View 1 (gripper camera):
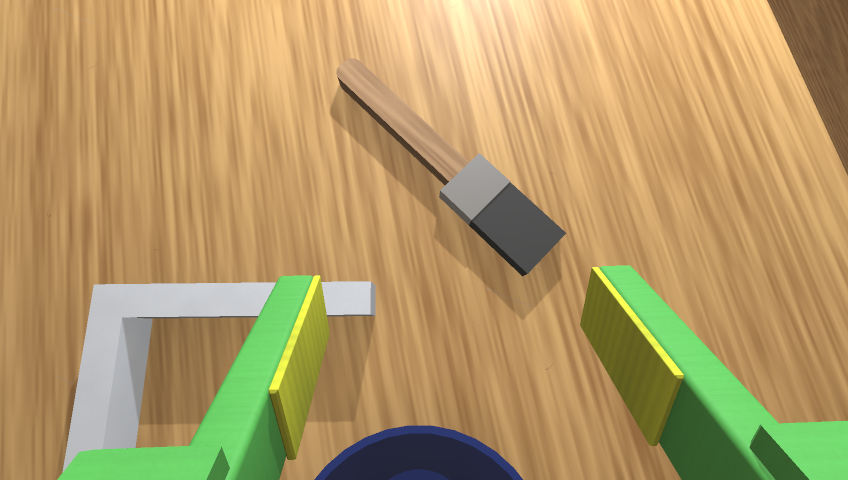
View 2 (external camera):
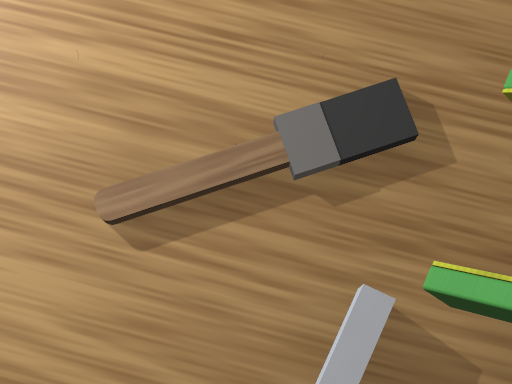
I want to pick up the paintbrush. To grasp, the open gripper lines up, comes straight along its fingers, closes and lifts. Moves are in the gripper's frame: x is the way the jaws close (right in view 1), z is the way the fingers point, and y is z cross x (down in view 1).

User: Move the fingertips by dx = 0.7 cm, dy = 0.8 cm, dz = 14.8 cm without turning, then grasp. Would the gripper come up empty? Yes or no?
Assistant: Yes

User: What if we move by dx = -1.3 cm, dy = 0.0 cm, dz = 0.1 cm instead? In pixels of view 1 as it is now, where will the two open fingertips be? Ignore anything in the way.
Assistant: [278, 303] and [535, 295]

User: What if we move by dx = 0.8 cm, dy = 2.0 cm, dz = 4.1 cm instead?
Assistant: [373, 281] and [554, 275]

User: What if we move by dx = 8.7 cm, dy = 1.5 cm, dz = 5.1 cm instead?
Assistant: [570, 250] and [742, 245]

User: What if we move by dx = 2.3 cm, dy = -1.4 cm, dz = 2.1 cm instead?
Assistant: [410, 222] and [641, 215]

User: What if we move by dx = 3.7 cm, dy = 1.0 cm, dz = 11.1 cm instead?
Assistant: [437, 191] and [569, 187]

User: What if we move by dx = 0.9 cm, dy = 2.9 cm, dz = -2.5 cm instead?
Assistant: [357, 461] and [638, 450]

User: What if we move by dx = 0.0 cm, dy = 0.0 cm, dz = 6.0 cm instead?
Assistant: [353, 214] and [527, 209]

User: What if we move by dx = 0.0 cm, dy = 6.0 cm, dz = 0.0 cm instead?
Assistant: [350, 450] and [556, 442]
